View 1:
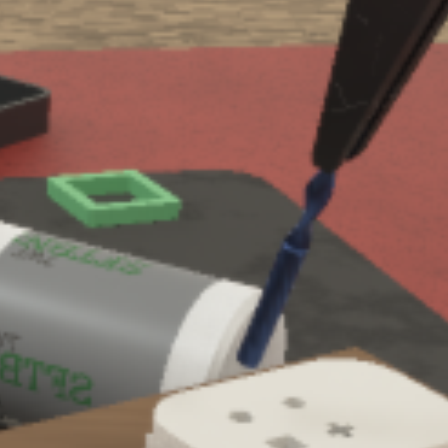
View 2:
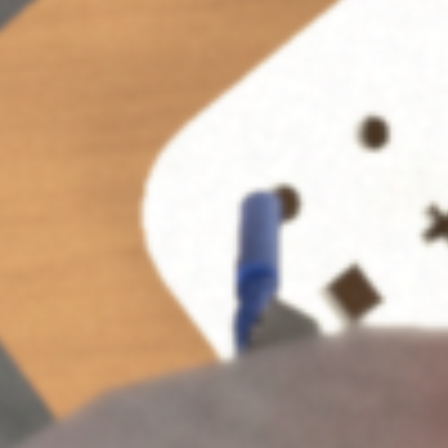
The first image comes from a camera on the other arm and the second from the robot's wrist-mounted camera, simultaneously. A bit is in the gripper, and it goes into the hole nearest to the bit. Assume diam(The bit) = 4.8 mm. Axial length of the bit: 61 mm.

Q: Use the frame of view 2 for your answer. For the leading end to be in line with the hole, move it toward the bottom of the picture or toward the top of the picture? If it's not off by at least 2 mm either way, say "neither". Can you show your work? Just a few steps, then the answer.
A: Leading end at (259, 208), hole at (281, 203)
Gap along the axis ≈ 11.4 mm
Pushed straight in, it lands at (280, 203)
Its miss has a component of 0.5 px toward the top of the picture
Scale that way ≈ 8.65 px/mm
Offset = 0.5 / 8.65 = 0.1 mm
So: neither
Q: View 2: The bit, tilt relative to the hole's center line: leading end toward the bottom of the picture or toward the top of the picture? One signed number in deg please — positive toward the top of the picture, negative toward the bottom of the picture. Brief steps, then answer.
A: Leading end at (259, 208)
30 mm back along its center line: (256, 295)
If it were straight, that would be at (189, 224)
The difference has a component of 71.2 px toward the bottom of the picture
At about 10.51 px/mm, that's 71.2 / 10.51 = 6.8 mm
Its tail end leans asin(6.8 / 30) = 13° that way, so its leading end points toward the top of the picture
So: 13
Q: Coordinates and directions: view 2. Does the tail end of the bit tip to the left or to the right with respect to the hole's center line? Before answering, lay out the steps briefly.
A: Leading end at (259, 208)
30 mm back along its center line: (256, 295)
If it were straight, that would be at (189, 224)
The difference has a component of 64.2 px to the right
At about 10.23 px/mm, that's 64.2 / 10.23 = 6.3 mm
Its tail end leans asin(6.3 / 30) = 12° that way, so its leading end points to the left
So: Right
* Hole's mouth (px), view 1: (241, 416)
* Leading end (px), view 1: (247, 361)
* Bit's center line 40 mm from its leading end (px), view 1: (321, 185)
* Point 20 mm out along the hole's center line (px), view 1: (253, 319)
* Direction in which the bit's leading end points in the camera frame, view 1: [-0.29, 0.70, 0.66]
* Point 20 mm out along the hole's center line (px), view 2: (242, 212)
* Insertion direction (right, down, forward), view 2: [0.24, -0.12, 0.96]
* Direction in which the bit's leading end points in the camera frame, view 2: [0.03, -0.34, 0.94]
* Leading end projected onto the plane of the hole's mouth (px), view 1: (240, 416)
